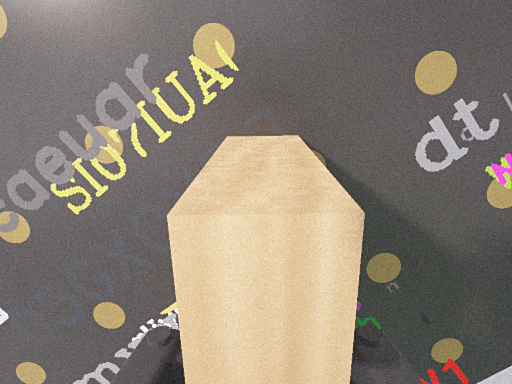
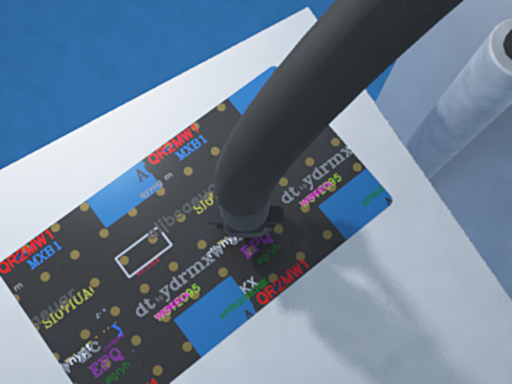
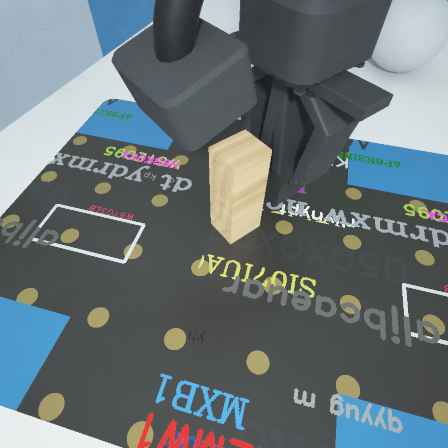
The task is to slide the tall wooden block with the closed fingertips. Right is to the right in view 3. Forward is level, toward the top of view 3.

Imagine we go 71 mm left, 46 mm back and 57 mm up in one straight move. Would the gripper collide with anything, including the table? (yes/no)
yes
